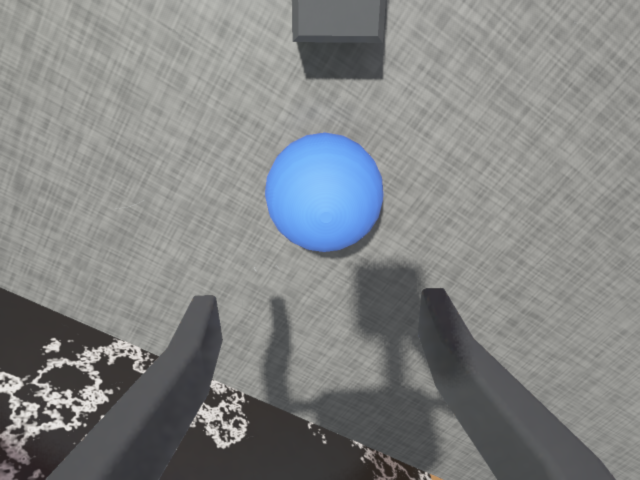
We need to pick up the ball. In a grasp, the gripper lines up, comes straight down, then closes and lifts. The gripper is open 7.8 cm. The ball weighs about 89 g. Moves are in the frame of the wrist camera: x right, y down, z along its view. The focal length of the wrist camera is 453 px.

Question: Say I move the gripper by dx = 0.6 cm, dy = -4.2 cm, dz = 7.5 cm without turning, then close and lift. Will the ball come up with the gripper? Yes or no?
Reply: Yes

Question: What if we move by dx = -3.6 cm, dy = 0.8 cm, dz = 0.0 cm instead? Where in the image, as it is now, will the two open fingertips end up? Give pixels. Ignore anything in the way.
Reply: (126, 341) and (326, 334)

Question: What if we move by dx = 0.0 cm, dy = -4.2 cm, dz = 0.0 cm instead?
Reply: (219, 210) and (419, 204)

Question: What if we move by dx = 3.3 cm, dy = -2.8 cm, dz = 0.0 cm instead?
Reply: (304, 246) and (504, 240)

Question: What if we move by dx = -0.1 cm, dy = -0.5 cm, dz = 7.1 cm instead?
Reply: (246, 288) and (388, 283)
